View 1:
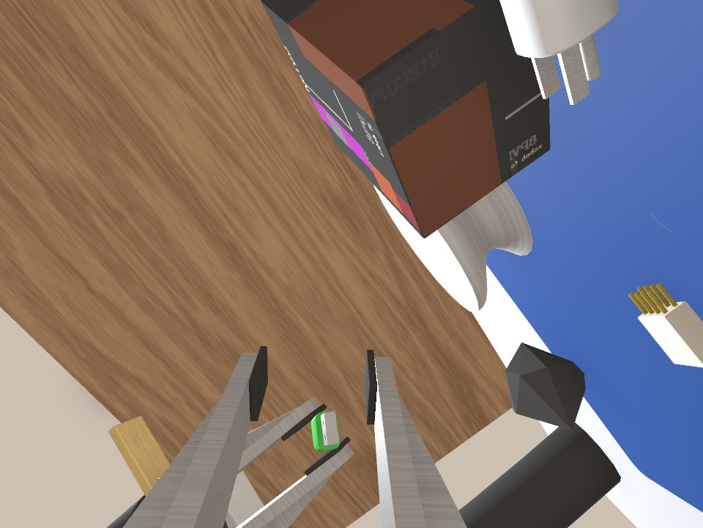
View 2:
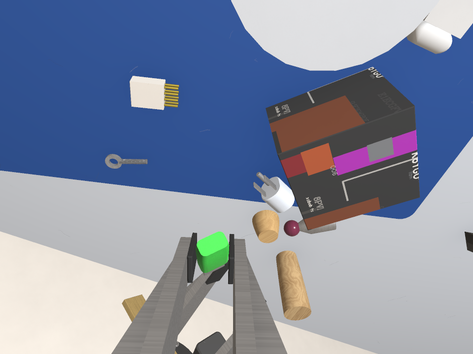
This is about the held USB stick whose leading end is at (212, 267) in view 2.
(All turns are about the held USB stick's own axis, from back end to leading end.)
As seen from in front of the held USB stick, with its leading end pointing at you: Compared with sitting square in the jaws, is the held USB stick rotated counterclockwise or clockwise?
Clockwise
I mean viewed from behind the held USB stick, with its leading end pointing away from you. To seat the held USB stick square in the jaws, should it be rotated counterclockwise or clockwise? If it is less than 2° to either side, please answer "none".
Clockwise
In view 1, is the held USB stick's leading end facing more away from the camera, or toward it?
Toward
